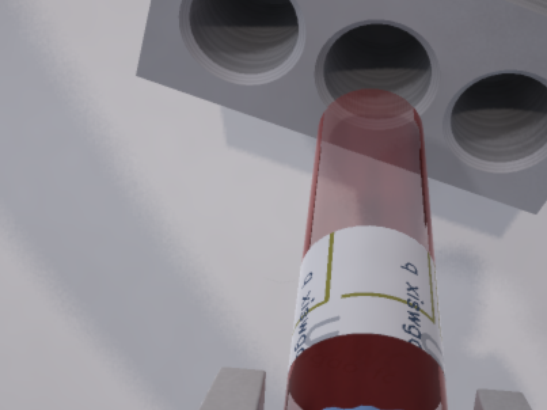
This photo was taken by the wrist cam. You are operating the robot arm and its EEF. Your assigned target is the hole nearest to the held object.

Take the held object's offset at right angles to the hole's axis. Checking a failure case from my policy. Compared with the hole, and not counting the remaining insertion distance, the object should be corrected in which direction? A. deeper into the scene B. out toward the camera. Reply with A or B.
B
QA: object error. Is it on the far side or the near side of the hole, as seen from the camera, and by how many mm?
Far side, 8 mm
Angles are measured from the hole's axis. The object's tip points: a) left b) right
a
